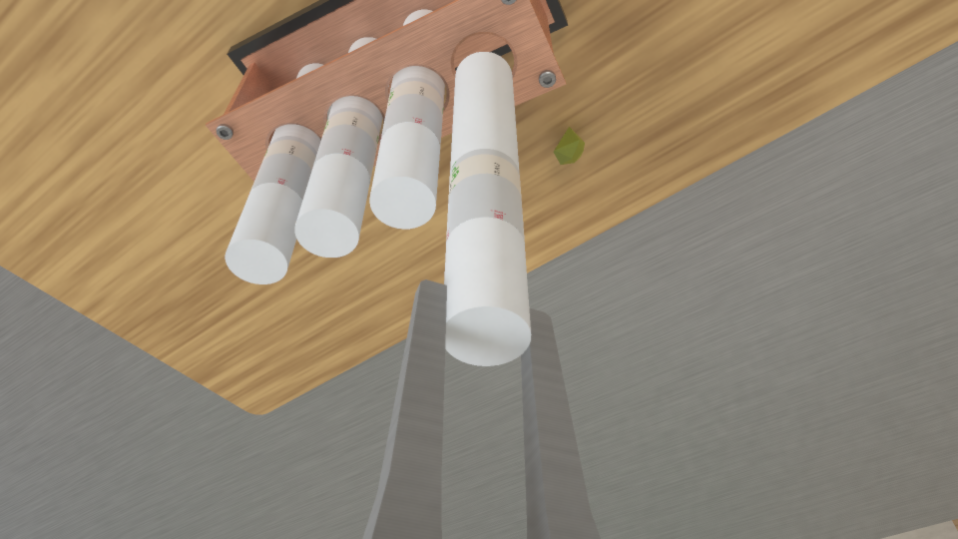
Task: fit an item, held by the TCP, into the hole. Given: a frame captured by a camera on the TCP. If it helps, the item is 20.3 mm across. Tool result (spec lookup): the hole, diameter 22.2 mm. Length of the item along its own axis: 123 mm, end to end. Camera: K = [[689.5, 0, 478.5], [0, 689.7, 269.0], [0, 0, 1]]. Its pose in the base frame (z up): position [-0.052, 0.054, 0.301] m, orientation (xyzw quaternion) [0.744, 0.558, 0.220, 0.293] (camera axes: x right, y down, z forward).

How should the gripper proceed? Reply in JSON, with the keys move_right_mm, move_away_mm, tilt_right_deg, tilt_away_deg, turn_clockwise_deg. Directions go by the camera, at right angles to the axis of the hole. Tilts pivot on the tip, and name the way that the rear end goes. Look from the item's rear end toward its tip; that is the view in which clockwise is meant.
{"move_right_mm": 0.1, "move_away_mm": -0.2, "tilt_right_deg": 0, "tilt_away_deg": 0, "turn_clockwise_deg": 0}
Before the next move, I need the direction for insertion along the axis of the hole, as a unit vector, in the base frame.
[0.00, 0.00, -1.00]
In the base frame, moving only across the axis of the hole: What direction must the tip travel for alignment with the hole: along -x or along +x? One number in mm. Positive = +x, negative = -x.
-0.2
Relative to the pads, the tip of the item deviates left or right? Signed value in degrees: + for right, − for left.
0
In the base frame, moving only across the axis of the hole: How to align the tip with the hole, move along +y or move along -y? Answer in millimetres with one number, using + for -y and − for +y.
-0.2
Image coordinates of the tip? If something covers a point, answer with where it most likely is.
(483, 77)
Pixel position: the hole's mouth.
(484, 63)
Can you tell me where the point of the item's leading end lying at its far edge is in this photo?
(484, 100)
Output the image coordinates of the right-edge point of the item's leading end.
(509, 76)
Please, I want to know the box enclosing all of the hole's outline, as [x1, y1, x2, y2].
[453, 34, 514, 91]
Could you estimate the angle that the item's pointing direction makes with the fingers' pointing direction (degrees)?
0 degrees
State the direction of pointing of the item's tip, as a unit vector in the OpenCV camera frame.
[0.00, -0.68, 0.73]
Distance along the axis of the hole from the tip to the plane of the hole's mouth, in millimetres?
9.8 mm
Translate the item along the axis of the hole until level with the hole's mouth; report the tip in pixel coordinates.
(483, 64)
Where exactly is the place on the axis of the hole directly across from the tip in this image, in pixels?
(484, 76)
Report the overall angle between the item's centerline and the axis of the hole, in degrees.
0 degrees
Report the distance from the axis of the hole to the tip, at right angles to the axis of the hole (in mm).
0.3 mm
